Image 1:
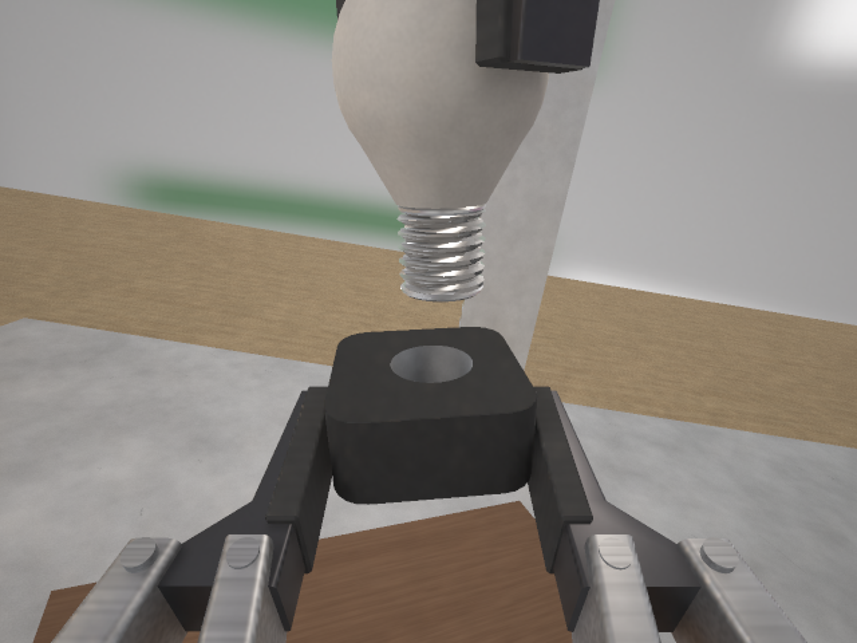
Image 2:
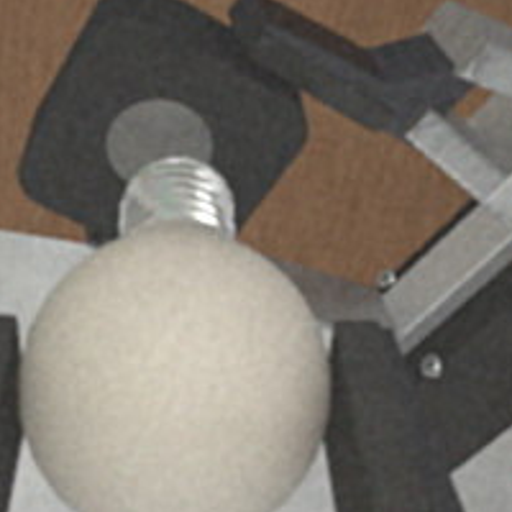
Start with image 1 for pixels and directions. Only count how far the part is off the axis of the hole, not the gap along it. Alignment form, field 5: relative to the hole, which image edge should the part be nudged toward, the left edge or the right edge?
Left edge
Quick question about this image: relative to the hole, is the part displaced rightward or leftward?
It's displaced rightward.
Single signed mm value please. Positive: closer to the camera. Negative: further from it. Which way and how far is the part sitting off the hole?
2.3
